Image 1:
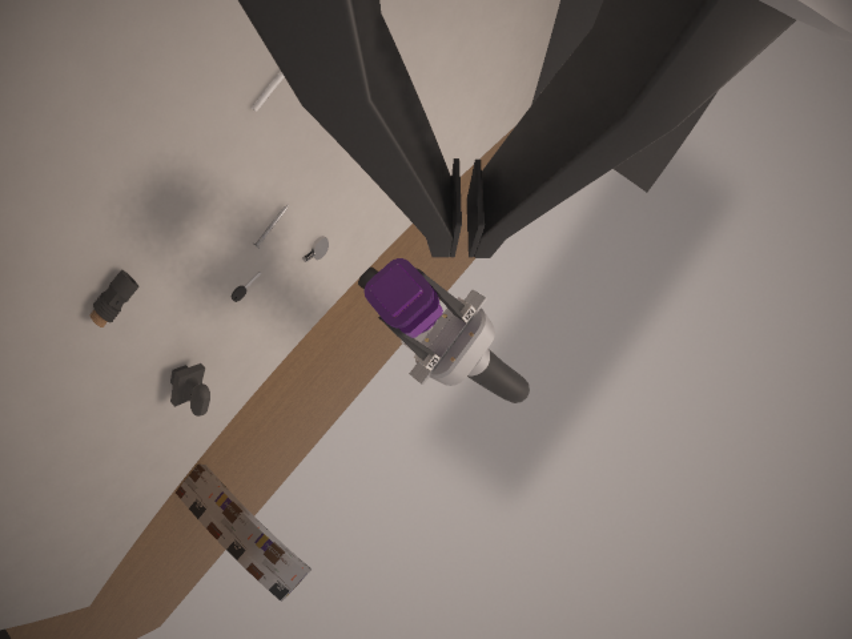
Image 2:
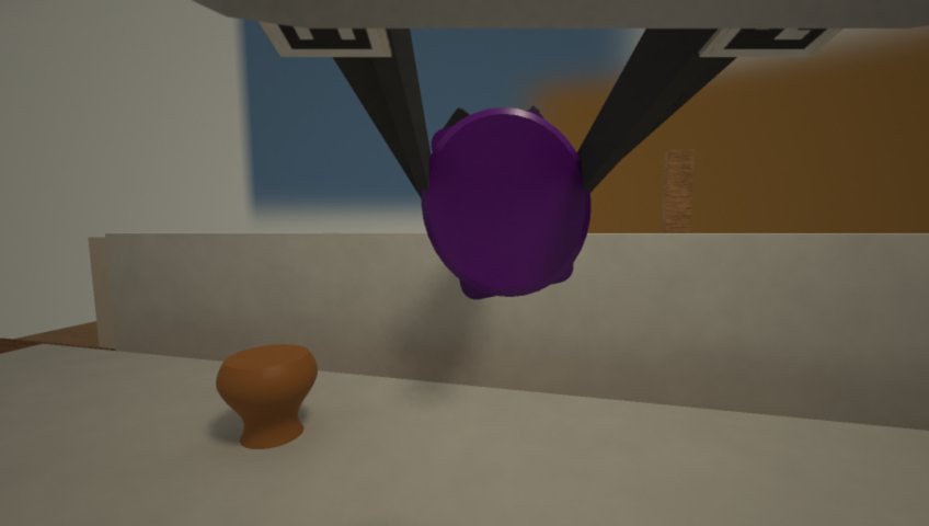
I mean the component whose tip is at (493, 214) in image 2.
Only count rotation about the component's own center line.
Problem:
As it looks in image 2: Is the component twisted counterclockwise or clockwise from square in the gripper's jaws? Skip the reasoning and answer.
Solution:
counterclockwise
